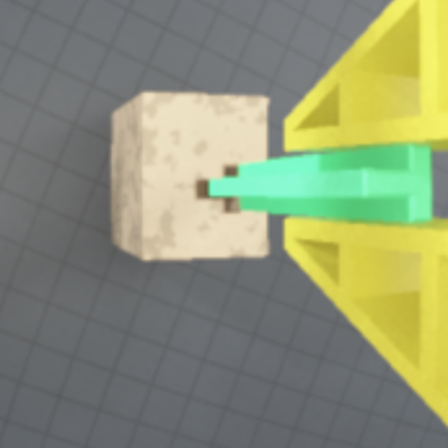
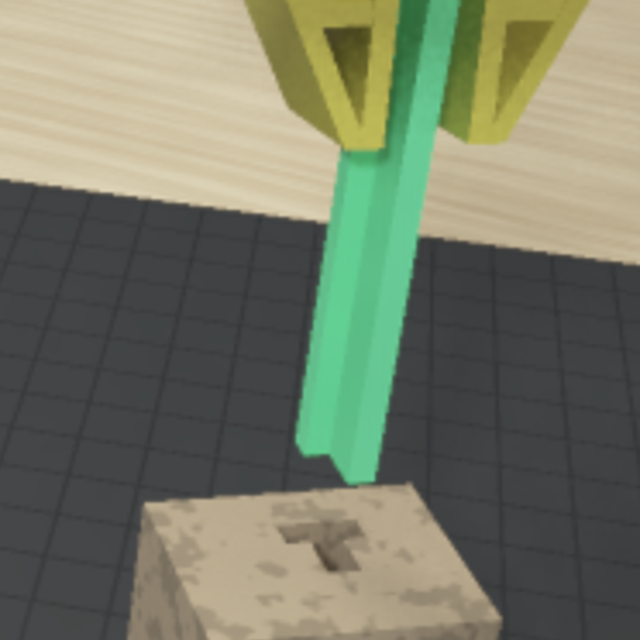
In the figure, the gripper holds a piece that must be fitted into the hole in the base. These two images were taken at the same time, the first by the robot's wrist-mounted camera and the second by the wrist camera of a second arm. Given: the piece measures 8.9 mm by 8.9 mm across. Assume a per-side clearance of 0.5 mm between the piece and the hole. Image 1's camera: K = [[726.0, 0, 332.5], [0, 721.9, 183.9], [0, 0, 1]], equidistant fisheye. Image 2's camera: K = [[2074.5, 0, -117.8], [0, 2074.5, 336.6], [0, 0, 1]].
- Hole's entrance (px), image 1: (219, 189)
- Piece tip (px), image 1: (231, 187)
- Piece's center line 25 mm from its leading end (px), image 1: (279, 186)
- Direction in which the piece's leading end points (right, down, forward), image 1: [-0.43, 0.01, 0.90]
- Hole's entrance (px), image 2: (331, 543)
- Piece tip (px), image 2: (346, 463)
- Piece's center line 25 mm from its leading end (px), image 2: (378, 268)
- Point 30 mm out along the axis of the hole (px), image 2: (371, 319)
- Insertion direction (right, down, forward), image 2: [-0.03, 0.86, 0.51]
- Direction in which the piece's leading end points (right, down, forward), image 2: [-0.03, 0.86, 0.51]
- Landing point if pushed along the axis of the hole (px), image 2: (330, 549)
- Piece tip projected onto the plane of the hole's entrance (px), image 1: (214, 187)

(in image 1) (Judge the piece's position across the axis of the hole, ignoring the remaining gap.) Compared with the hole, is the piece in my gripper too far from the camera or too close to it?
It's too close to the camera.

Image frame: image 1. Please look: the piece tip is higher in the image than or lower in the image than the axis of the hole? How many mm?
0.5 mm higher

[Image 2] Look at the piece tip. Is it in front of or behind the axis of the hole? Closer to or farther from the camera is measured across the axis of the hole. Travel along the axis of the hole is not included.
In front
